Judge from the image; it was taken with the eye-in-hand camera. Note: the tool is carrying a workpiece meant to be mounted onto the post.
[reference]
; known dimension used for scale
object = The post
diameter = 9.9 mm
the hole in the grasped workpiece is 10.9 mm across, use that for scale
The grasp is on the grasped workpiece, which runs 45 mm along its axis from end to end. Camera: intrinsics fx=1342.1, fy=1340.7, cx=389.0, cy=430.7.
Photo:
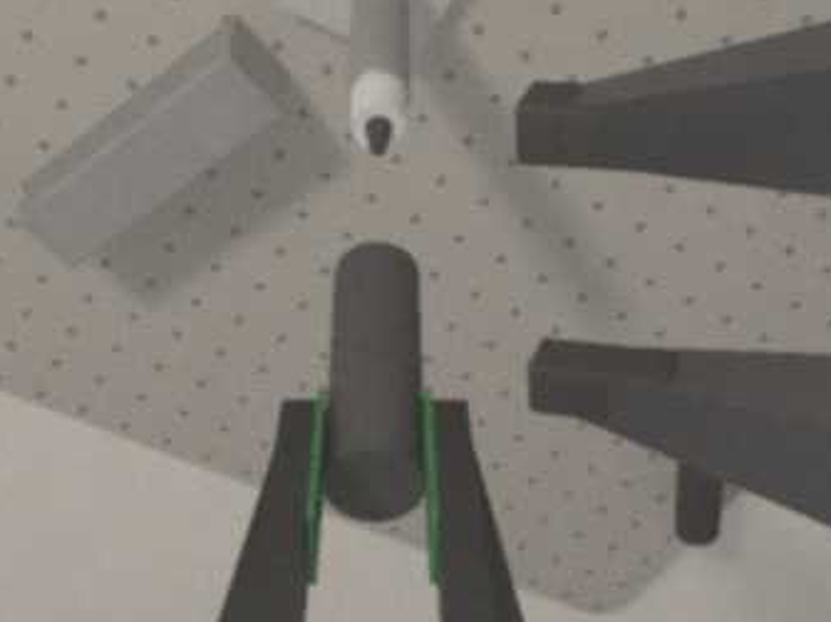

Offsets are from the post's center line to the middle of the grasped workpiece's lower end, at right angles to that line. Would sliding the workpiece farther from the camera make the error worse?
Yes

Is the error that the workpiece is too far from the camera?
Yes

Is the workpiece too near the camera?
No
